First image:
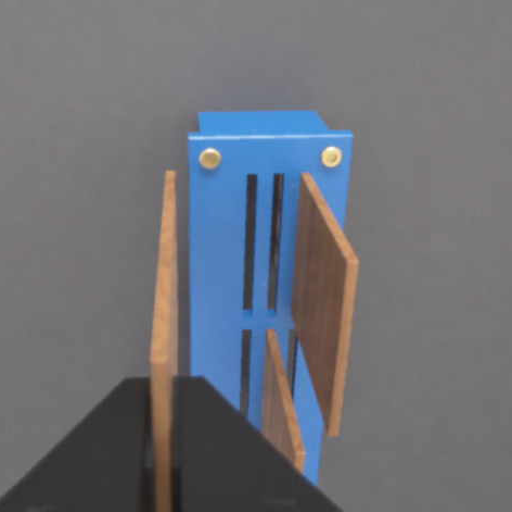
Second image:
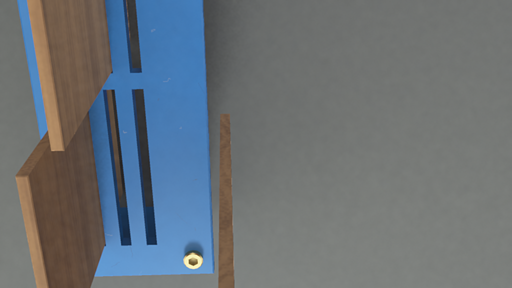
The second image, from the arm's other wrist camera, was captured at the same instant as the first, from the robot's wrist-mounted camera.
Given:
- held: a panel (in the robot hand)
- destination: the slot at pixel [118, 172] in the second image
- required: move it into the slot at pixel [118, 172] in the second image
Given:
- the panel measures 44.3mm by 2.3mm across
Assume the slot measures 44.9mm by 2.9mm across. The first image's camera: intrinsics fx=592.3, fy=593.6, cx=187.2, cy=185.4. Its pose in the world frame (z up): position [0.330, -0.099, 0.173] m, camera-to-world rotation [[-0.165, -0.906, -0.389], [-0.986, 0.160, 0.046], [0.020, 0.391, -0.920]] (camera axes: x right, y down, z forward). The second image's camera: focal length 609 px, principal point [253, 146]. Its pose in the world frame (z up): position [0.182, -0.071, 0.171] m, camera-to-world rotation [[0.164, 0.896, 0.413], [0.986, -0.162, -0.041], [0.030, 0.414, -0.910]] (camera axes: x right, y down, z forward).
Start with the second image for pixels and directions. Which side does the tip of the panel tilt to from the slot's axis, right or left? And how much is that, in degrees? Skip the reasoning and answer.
1° left
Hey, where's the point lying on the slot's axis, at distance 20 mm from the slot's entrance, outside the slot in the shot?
[102, 212]
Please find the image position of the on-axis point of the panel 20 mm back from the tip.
[228, 240]
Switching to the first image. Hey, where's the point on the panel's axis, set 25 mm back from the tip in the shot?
[170, 301]
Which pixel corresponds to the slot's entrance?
[274, 249]
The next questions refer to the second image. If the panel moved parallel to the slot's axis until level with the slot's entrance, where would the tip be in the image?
[227, 182]
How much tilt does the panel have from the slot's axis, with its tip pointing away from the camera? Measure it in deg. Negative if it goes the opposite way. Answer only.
-2
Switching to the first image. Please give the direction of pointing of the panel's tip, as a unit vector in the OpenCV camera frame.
[-0.01, -0.36, 0.93]
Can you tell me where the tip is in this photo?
[172, 250]
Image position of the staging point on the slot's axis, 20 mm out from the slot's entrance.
[287, 289]
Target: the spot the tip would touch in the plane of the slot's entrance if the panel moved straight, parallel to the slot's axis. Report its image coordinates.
[172, 239]
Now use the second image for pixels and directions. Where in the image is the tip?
[227, 194]
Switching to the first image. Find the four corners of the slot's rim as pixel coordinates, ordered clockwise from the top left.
[273, 173], [284, 173], [276, 317], [266, 317]
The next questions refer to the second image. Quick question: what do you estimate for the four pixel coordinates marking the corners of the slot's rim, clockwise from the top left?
[102, 89], [114, 89], [131, 245], [121, 245]
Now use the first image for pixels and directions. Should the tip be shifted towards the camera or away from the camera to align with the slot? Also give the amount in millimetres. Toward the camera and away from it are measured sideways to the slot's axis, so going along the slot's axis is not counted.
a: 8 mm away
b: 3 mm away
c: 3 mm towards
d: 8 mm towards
a
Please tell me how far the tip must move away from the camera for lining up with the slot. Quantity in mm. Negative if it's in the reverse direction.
8
